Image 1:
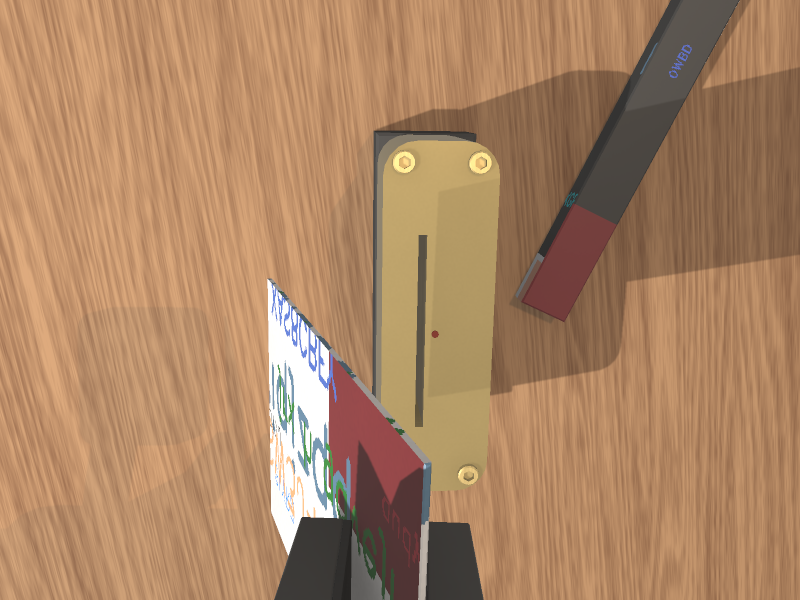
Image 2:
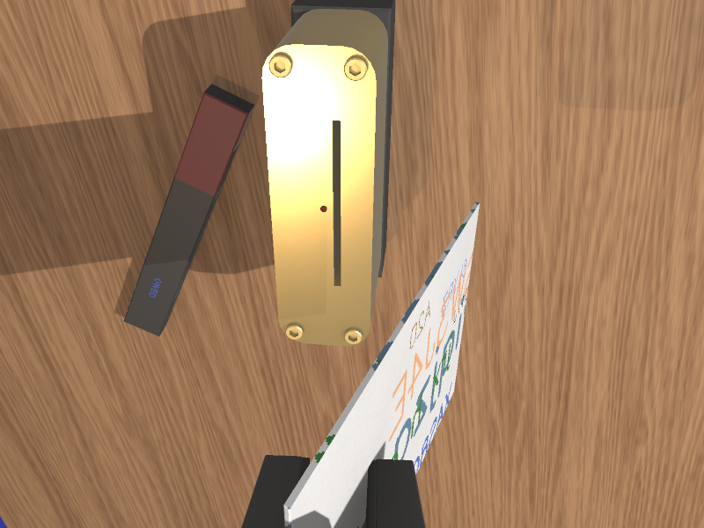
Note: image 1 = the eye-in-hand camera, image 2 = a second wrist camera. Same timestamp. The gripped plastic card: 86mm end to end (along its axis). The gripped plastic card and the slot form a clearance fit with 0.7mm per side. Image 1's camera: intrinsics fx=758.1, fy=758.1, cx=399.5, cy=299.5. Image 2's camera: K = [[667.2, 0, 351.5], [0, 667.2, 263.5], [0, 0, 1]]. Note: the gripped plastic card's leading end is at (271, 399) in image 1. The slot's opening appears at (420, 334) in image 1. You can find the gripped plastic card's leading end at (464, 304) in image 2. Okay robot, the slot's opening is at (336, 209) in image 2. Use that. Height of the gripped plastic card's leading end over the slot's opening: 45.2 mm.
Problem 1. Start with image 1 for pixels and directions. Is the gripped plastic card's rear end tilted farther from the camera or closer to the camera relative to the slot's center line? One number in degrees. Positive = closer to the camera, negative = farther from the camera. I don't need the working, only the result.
-1
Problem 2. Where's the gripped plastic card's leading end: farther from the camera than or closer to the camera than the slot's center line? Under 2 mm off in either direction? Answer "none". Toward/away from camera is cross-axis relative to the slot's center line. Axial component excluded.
none
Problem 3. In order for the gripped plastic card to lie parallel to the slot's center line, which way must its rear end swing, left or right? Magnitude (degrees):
17° left
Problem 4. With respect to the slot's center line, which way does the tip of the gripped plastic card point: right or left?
left
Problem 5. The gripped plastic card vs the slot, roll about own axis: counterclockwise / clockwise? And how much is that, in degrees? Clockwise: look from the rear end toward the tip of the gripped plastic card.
1° clockwise
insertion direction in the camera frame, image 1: [-0.06, -0.25, 0.97]
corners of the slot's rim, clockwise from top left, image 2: (332, 120), (340, 121), (341, 286), (333, 285)
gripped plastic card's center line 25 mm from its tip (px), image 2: (431, 368)
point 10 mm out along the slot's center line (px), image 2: (332, 225)
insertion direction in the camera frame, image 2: [0.12, -0.53, 0.84]
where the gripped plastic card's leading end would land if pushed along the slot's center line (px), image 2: (460, 214)
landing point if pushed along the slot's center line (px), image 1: (288, 338)
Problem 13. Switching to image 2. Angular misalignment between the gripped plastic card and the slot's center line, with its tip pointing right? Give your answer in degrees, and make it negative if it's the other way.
17
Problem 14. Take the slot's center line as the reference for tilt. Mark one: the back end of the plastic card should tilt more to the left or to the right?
right
